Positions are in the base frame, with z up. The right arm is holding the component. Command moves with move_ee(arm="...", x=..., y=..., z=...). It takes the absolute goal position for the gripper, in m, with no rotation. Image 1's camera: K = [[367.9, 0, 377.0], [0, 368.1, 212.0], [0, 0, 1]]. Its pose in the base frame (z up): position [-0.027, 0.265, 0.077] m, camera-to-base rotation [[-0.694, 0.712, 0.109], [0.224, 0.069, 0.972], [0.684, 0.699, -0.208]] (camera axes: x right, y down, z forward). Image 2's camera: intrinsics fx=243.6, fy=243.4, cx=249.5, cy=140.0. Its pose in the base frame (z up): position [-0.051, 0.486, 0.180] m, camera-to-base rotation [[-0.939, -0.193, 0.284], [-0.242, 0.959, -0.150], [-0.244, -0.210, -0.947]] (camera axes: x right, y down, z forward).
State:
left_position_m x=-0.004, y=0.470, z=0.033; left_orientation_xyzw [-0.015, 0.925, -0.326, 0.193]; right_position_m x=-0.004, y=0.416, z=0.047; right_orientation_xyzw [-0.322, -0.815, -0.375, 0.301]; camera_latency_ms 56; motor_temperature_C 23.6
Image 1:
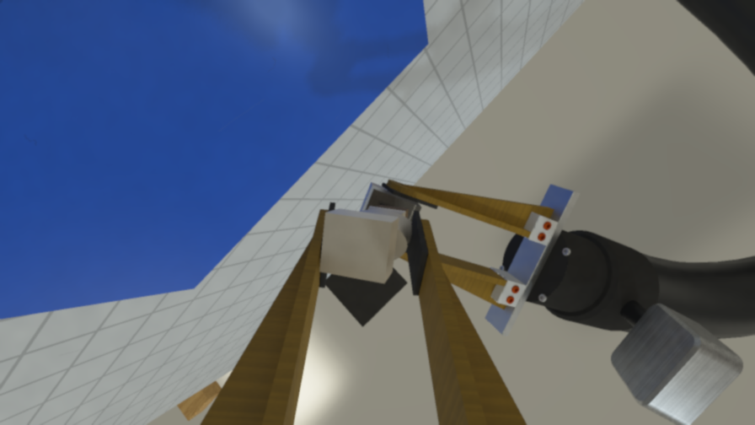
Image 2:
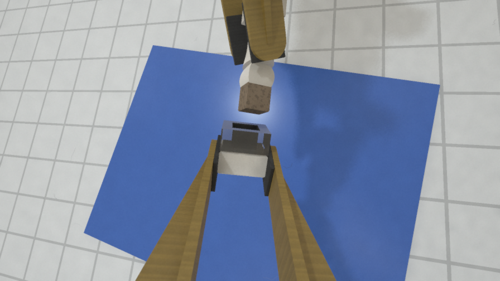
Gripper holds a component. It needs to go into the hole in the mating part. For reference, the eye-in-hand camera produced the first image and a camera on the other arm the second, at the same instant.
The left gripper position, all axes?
x=-0.004, y=0.470, z=0.033

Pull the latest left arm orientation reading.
[-0.015, 0.925, -0.326, 0.193]
